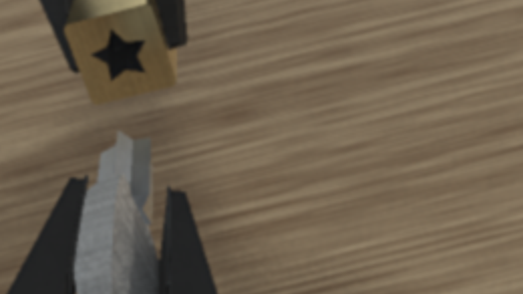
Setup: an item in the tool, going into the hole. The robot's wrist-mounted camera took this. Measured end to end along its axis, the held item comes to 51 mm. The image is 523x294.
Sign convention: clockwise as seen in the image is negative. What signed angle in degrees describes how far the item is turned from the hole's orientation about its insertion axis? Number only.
5
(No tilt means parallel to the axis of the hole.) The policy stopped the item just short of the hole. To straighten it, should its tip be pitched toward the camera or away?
Its tip should be pitched away from the camera.
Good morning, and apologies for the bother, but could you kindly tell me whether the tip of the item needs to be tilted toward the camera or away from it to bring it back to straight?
Away
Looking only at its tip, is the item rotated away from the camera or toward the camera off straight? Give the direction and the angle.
Toward the camera, 2°
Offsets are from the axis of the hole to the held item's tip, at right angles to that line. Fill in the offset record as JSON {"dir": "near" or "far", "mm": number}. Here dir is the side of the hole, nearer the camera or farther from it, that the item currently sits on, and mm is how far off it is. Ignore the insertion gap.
{"dir": "far", "mm": 7}
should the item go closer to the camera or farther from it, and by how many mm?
closer to the camera, 7 mm
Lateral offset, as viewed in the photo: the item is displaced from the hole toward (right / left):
Right
